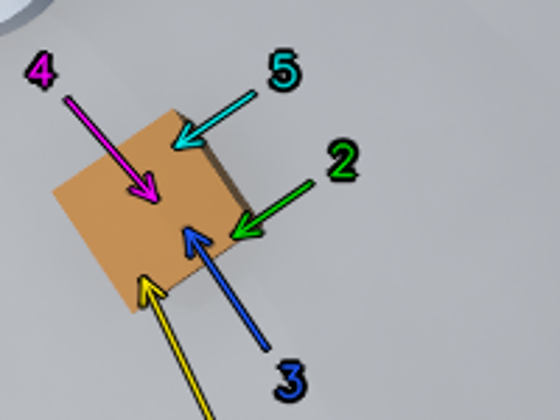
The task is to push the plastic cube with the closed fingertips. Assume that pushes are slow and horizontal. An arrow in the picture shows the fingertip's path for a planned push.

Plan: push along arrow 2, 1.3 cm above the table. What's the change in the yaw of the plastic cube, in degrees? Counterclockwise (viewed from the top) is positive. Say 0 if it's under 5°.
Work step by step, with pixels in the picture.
The push goes from [310, 183] to [235, 236].
In the picture, it goes mostly left.
The center of mass is at [164, 209].
The push's line passes below the center of mass.
Pushing left, below the center of mass, turns it clockwise.
Answer: -34
